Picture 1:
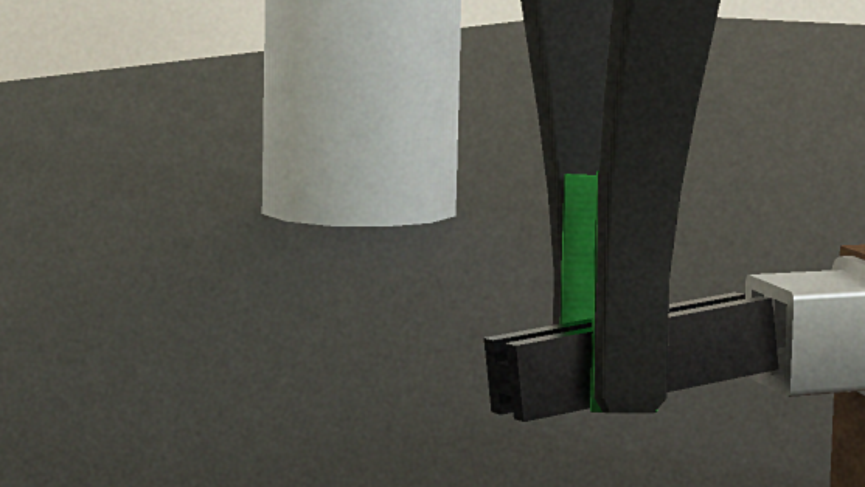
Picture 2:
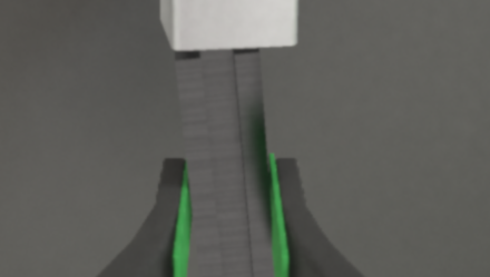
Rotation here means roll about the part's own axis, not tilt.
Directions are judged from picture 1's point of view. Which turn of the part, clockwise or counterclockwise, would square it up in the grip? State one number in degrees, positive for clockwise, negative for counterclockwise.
-4

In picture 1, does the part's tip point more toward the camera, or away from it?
away

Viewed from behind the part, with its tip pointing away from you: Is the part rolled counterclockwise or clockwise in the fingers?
clockwise

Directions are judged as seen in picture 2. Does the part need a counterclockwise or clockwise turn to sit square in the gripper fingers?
clockwise
